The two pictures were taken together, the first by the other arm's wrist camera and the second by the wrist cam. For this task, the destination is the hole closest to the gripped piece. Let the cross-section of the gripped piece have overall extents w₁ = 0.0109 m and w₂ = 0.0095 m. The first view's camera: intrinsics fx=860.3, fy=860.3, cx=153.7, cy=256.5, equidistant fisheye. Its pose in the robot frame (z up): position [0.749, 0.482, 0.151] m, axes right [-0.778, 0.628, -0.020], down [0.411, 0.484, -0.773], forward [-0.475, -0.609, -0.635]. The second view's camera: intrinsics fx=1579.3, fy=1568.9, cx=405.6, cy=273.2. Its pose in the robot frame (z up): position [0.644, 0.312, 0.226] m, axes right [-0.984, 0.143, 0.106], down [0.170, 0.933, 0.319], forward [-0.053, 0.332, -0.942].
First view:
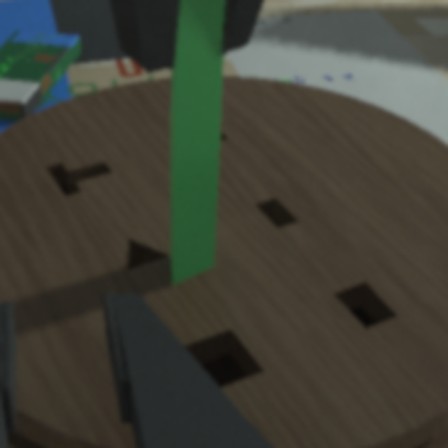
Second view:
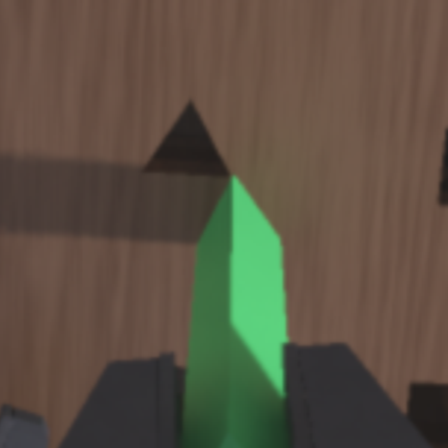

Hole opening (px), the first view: (141, 254)
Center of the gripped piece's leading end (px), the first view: (185, 267)
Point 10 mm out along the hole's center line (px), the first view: (139, 219)
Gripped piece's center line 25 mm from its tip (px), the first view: (187, 177)
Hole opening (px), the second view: (188, 149)
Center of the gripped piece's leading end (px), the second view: (237, 219)
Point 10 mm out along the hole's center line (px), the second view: (186, 169)
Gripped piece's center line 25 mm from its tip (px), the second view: (236, 289)
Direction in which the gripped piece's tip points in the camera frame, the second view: [-0.10, -0.36, 0.93]
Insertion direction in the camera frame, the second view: [-0.11, -0.32, 0.94]
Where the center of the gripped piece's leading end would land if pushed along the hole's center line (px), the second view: (237, 219)
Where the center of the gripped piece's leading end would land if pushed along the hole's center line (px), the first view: (185, 268)

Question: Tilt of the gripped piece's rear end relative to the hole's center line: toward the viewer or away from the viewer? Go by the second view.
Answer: Away

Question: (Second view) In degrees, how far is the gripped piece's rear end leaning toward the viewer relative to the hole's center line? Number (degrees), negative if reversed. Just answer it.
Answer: -2

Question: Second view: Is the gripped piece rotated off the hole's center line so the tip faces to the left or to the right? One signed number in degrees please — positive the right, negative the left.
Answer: 0

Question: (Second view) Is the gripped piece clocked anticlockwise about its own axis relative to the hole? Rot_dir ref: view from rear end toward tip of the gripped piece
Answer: Yes

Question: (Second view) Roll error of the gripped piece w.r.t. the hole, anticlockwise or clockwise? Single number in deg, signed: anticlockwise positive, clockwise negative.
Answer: +8

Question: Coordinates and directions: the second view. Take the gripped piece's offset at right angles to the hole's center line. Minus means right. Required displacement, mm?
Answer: 7 mm

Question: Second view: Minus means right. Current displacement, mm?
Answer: -7 mm

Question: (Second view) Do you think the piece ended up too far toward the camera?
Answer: No

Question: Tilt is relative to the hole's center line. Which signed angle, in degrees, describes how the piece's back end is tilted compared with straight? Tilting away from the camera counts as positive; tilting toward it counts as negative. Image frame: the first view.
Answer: -2°

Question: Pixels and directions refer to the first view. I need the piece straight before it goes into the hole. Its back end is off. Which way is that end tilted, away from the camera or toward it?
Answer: Toward the camera.
